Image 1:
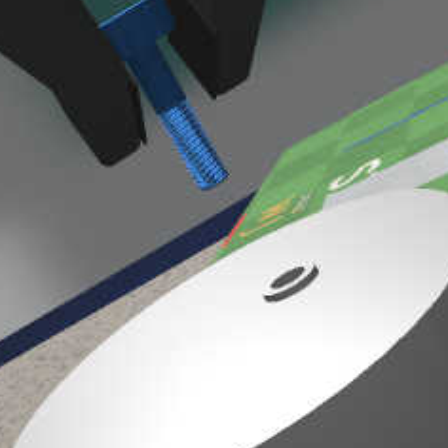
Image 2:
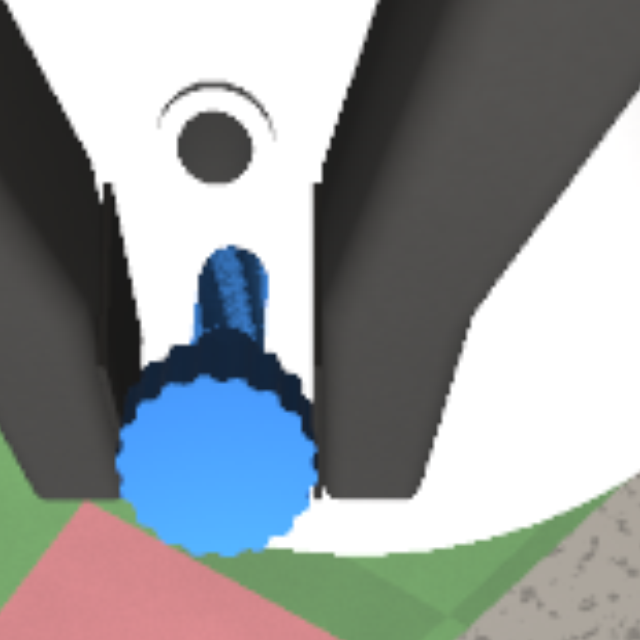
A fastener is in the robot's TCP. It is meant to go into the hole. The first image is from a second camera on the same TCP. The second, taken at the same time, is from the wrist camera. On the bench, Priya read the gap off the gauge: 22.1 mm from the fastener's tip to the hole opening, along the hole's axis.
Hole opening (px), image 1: (287, 277)
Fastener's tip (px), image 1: (214, 182)
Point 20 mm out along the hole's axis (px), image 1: (232, 184)
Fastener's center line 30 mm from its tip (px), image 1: (125, 23)
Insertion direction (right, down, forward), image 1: [0.52, 0.82, 0.25]
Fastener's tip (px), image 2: (233, 278)
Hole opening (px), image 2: (215, 148)
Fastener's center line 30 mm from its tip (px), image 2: (217, 459)
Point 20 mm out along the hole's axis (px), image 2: (205, 264)
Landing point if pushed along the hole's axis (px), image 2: (241, 149)
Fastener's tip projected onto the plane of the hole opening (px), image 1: (276, 285)
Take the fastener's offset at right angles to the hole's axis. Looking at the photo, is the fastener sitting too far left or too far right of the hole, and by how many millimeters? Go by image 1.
Too far left, 2.5 mm
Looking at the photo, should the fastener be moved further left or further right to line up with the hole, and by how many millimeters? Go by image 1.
Further right, 2.5 mm
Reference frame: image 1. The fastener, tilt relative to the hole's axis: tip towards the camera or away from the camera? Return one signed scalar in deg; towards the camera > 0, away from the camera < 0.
-7
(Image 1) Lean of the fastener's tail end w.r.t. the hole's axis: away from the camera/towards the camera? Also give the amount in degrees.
Towards, 7°
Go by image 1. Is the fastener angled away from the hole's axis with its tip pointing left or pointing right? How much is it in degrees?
Left, 2°
